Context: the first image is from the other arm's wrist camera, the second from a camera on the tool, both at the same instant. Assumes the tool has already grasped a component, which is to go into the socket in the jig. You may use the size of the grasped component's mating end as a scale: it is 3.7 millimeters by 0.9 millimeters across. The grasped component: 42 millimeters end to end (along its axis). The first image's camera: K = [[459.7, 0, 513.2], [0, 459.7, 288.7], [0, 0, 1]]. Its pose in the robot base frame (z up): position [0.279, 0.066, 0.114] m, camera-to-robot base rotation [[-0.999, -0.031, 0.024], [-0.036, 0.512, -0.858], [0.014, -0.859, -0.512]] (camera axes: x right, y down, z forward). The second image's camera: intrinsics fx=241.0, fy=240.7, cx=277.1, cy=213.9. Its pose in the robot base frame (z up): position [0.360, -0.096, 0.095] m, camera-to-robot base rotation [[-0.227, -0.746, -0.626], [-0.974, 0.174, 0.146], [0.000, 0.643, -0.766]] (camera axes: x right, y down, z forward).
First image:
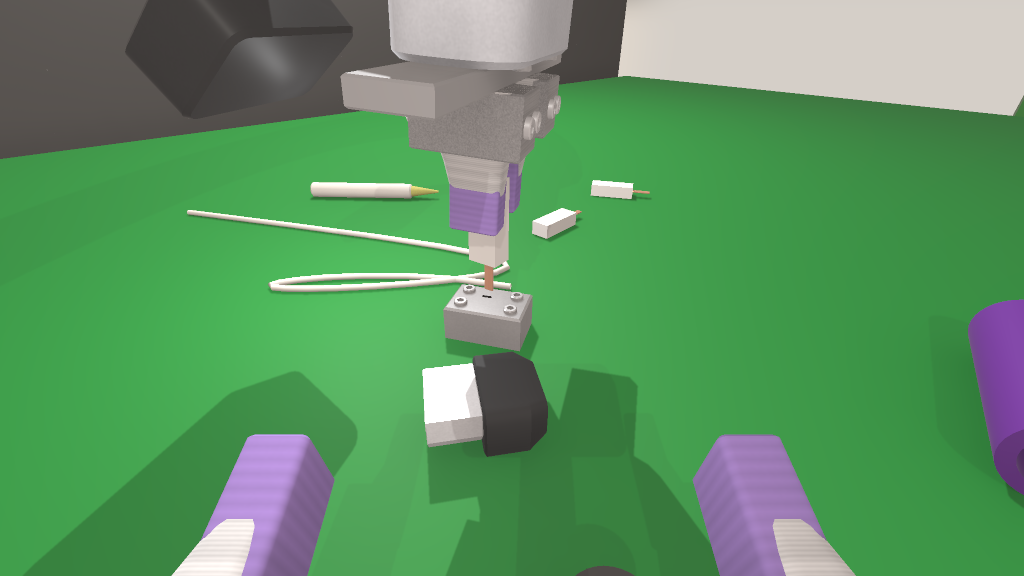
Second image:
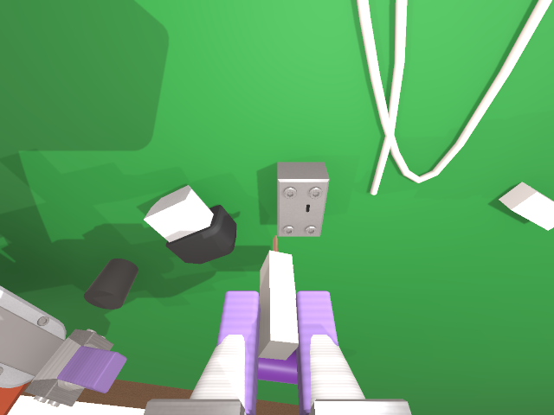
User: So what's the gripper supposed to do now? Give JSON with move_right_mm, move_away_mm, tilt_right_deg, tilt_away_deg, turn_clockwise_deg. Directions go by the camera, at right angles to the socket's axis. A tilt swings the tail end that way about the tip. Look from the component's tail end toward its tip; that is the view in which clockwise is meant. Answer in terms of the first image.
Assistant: {"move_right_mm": -0.9, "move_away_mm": 15.0, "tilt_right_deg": 0, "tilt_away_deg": -2, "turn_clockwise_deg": -19}
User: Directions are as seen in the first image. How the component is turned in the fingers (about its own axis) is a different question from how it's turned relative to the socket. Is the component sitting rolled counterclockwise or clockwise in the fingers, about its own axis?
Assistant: clockwise
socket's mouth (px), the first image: (486,296)
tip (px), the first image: (488,289)
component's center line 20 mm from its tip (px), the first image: (488,239)
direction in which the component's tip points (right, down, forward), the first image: [-0.02, 0.87, 0.48]
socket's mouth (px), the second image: (307,208)
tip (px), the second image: (274,238)
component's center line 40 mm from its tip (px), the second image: (278,343)
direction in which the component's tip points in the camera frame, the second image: [-0.03, -0.64, 0.77]
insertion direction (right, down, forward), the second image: [0.00, -0.64, 0.77]
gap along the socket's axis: 12.3 mm
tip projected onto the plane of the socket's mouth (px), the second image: (275,218)
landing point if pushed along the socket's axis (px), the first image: (489,317)
